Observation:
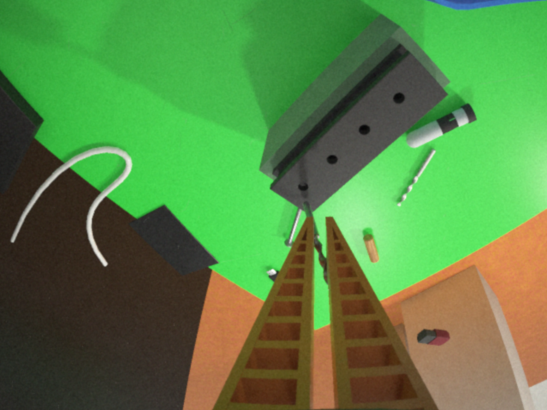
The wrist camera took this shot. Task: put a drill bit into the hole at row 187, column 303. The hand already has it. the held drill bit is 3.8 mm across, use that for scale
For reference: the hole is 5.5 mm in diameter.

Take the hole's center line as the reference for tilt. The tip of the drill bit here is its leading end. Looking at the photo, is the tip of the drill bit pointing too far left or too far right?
It's pointing too far left.
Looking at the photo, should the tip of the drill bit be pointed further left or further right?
It should be pointed further right.
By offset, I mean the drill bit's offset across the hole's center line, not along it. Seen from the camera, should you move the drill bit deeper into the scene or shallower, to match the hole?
Shallower
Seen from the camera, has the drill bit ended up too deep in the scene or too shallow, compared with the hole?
Too deep
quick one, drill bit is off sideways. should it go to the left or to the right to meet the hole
to the left
